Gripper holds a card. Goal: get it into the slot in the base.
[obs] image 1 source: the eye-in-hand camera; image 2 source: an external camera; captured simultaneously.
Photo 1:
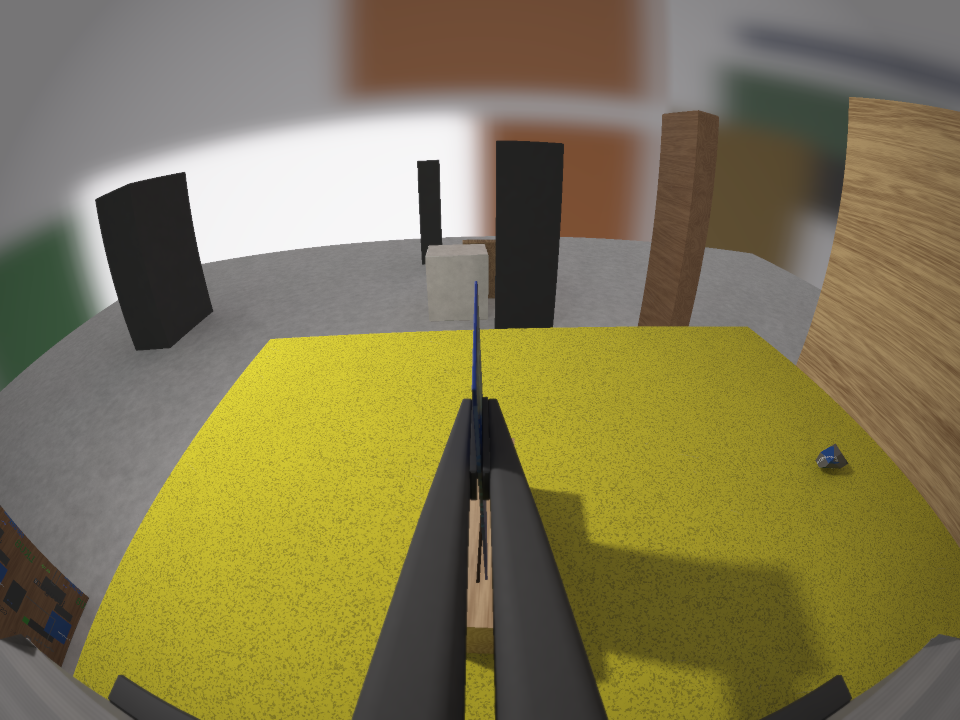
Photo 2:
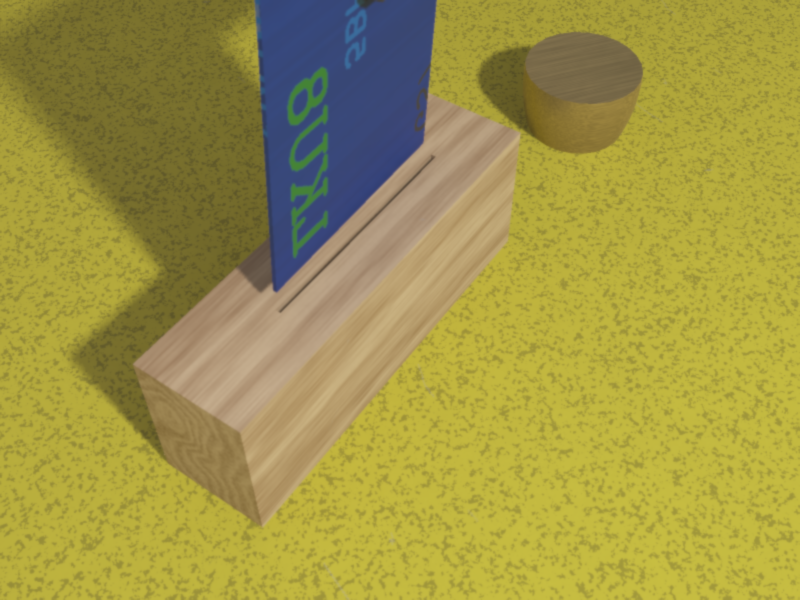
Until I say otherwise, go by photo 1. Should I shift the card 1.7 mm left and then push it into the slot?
No. Swing the card's top 3° away from the camera, pivoting on its tip. Roll it 3° clockwise, as seen from its top. Then make that move, and guide it straight in.

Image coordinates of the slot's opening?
(481, 523)

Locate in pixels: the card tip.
(485, 518)

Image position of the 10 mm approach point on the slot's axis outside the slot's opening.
(481, 508)

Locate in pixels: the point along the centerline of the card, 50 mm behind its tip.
(480, 428)

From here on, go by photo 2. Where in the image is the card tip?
(353, 212)

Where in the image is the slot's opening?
(361, 228)

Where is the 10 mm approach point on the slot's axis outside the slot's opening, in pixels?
(359, 193)

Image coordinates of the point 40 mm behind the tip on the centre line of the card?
(358, 46)

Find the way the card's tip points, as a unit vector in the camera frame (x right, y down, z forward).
[-0.05, 0.66, 0.75]

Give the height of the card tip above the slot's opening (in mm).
3.7 mm

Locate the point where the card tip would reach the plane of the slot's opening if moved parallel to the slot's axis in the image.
(354, 224)

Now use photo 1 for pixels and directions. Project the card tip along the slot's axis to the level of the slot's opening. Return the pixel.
(485, 523)

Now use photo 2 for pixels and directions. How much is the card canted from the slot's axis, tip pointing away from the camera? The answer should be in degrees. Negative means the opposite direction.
-1
